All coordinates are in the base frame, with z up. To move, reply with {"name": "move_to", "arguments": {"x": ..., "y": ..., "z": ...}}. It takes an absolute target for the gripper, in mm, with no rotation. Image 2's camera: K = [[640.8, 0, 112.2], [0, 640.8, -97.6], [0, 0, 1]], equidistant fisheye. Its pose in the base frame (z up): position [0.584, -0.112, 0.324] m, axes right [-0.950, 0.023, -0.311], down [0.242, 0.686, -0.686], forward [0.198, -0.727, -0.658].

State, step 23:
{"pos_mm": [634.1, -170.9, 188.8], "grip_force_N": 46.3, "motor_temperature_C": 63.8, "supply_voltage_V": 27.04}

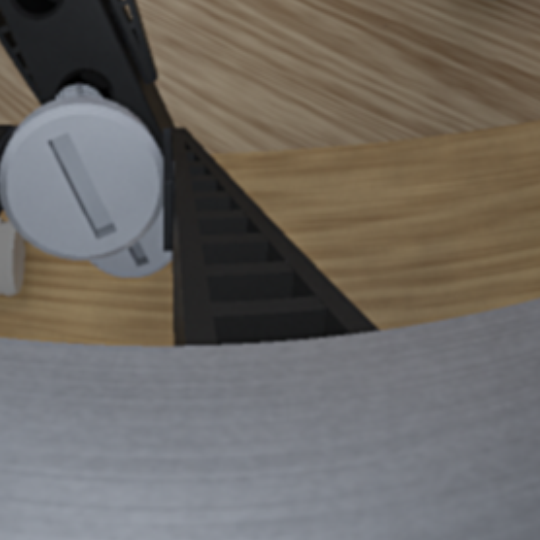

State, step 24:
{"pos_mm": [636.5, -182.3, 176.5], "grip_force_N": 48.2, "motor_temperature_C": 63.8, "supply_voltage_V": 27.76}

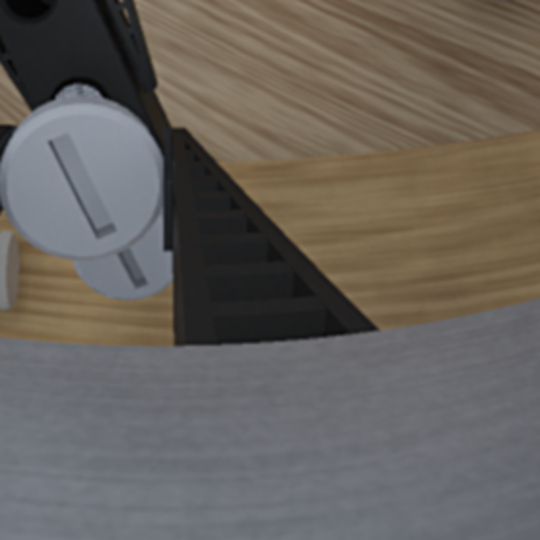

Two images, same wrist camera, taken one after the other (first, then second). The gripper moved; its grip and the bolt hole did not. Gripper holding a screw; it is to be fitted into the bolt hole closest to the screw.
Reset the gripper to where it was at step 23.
{"name": "move_to", "arguments": {"x": 634.1, "y": -170.9, "z": 188.8}}
